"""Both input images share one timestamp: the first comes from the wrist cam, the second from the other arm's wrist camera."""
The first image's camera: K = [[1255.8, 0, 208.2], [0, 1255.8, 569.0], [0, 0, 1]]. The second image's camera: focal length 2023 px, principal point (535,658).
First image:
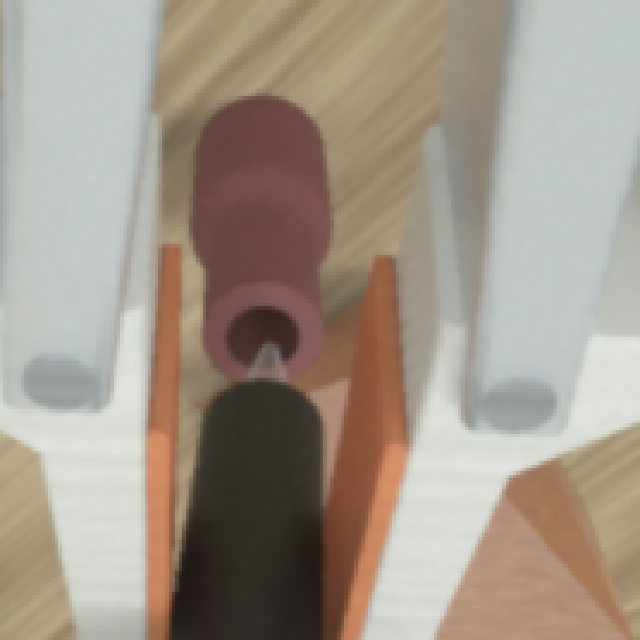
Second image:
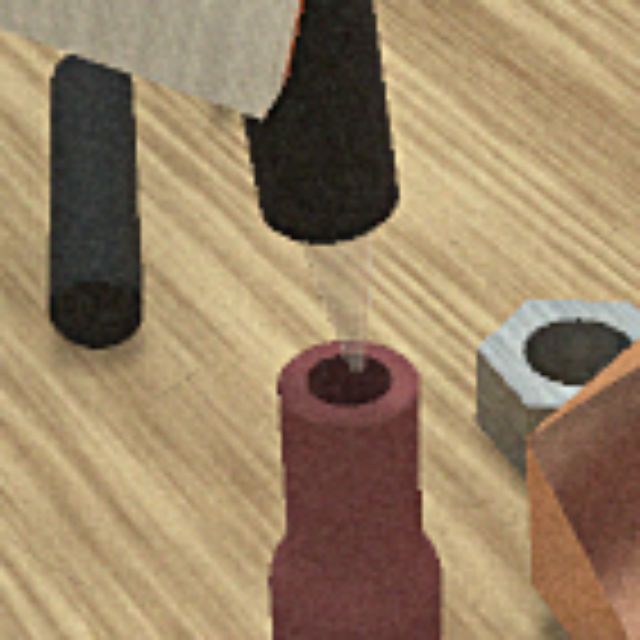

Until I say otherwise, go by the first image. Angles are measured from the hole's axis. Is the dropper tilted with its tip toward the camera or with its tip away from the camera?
It's tilted 5.5° with its tip away from the camera.
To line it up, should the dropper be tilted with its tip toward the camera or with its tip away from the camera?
Tilt it 5.5° with its tip toward the camera.
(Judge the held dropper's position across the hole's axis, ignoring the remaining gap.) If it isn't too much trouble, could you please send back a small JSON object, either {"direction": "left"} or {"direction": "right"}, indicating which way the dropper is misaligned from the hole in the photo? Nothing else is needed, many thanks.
{"direction": "right"}
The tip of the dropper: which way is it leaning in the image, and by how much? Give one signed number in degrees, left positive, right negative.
-2.9°
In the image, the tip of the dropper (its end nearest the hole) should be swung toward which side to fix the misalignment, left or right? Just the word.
left
